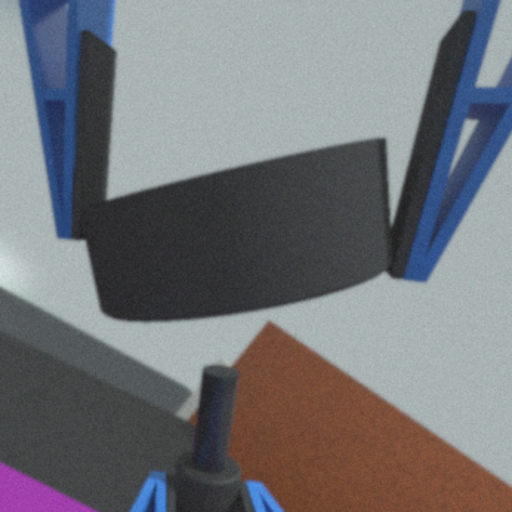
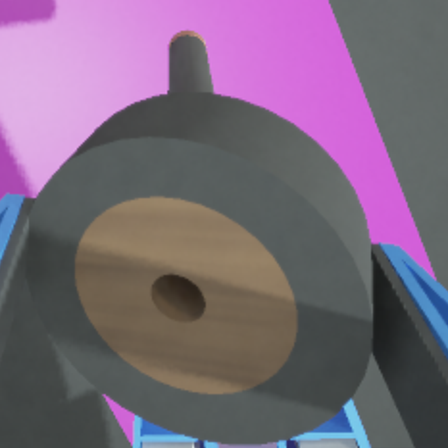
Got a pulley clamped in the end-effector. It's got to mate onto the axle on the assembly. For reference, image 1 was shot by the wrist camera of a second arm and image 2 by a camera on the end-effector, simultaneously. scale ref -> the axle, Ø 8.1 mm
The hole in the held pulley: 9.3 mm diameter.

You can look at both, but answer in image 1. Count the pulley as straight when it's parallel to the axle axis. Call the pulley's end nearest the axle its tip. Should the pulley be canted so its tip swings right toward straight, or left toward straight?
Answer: Left
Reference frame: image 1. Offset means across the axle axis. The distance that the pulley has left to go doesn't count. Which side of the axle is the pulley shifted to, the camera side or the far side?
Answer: The far side, 4 mm.
